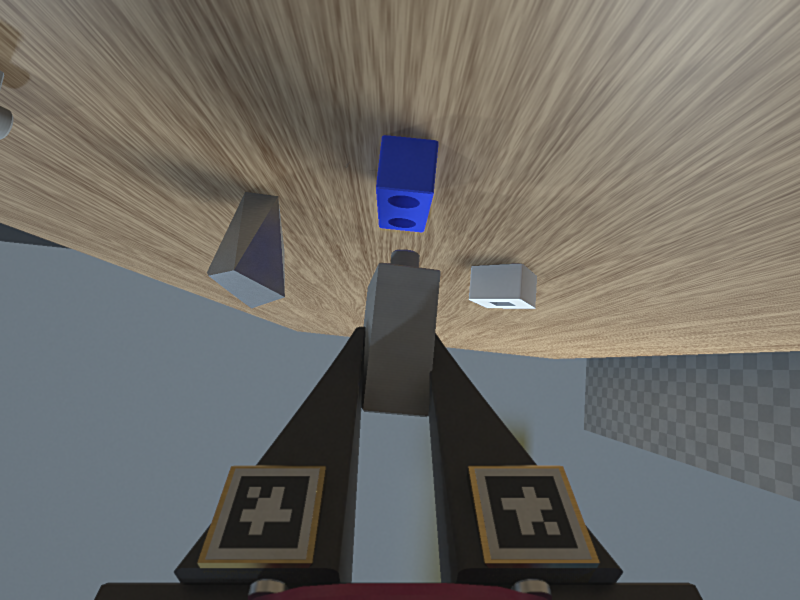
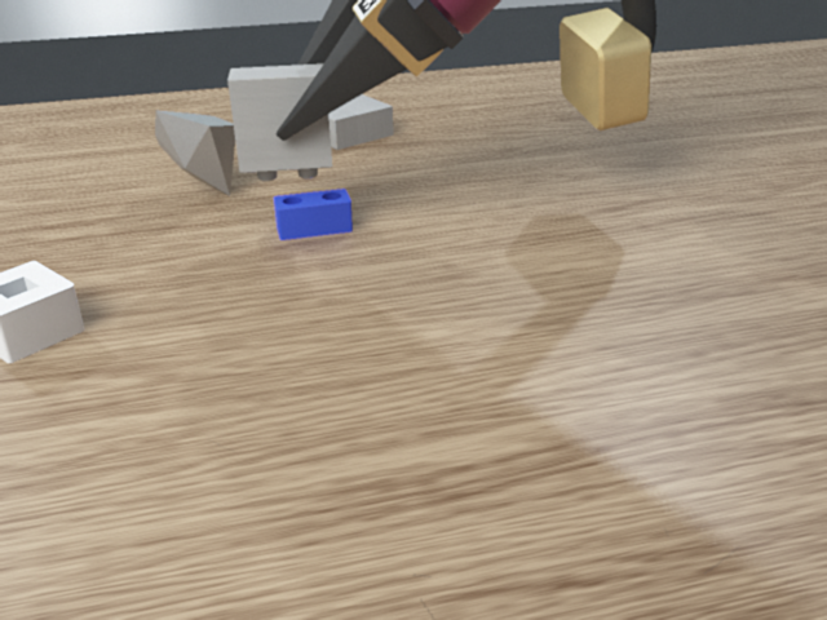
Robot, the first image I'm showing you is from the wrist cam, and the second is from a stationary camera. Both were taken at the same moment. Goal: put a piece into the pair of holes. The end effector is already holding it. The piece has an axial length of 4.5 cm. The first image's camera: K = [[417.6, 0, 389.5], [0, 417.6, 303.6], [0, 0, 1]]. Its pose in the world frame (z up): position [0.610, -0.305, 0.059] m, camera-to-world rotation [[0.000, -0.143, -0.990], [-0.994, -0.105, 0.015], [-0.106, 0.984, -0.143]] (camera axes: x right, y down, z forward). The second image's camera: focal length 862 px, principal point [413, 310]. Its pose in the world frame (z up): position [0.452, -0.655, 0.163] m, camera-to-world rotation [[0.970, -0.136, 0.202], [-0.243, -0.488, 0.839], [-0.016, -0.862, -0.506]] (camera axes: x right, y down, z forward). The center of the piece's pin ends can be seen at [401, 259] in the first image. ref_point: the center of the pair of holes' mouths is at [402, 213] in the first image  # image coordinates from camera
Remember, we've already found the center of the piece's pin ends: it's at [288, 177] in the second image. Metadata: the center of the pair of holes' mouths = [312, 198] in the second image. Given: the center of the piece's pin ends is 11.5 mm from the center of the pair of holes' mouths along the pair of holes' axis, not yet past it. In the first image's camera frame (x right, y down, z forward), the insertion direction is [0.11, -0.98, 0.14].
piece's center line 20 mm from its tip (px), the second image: [283, 131]
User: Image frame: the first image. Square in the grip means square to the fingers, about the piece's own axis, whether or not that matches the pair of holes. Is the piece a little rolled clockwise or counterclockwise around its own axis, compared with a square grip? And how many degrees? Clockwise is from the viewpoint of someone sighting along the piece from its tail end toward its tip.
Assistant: 7° clockwise
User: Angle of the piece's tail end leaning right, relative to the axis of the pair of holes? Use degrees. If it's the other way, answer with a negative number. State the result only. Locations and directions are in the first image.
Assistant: 0
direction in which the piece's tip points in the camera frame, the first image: [0.10, -0.99, 0.14]
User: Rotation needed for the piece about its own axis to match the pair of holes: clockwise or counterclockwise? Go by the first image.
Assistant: counterclockwise
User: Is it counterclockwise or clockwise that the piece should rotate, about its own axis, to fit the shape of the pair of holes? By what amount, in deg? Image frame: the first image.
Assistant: 7° counterclockwise
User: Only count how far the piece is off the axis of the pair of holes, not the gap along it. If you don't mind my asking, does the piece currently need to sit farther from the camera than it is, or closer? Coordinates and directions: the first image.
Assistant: closer
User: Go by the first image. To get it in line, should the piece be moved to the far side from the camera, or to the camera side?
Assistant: To the camera side, 10 mm.
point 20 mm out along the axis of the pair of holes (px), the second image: [308, 154]
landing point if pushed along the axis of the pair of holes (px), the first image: [404, 224]
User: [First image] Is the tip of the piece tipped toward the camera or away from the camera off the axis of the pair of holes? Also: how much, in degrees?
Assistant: 0°
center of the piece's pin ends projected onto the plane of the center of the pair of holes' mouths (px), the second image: [290, 201]
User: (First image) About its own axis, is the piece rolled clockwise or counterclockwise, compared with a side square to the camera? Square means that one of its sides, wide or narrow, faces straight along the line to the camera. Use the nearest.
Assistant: clockwise
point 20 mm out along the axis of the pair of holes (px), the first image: [395, 279]
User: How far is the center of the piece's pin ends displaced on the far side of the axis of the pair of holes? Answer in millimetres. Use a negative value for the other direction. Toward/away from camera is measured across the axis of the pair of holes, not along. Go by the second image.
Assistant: -2
